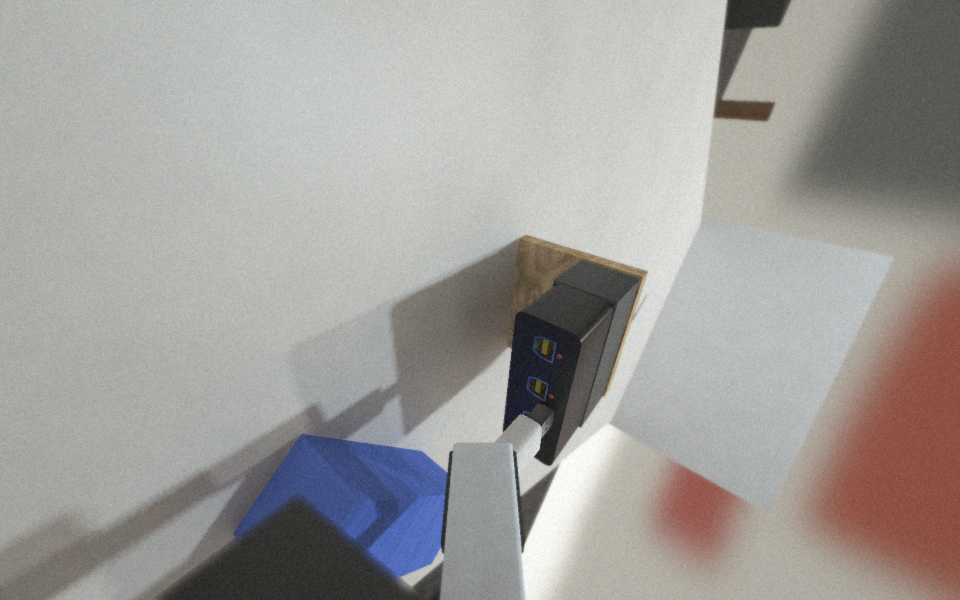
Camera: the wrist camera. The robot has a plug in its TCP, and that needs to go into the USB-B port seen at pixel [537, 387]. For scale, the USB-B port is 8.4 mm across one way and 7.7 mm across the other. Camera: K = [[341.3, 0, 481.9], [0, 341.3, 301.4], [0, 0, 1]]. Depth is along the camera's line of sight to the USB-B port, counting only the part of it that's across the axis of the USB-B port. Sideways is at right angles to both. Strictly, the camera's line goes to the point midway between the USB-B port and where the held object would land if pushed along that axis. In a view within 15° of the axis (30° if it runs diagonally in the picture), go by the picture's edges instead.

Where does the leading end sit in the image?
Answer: (545, 412)
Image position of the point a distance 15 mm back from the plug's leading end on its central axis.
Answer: (525, 436)
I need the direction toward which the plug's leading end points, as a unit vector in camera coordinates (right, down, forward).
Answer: [0.63, -0.38, 0.68]
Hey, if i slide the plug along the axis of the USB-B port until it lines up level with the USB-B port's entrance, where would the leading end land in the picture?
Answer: (547, 410)
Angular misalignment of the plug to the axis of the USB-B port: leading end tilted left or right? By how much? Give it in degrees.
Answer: 0°
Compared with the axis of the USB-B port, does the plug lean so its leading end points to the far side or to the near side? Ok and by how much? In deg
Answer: 0°
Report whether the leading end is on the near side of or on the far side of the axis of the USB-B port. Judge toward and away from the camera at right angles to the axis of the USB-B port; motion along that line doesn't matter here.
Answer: far side
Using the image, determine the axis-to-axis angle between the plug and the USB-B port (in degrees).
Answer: 0
